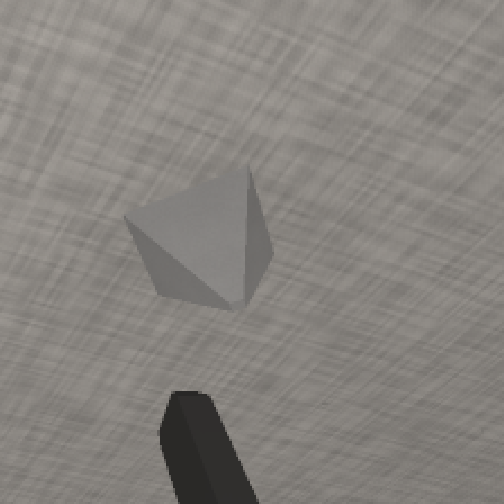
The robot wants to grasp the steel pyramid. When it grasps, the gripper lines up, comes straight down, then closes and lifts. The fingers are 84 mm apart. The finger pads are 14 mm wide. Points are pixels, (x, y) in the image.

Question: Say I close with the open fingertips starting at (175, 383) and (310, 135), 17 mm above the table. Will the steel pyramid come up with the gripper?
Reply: No
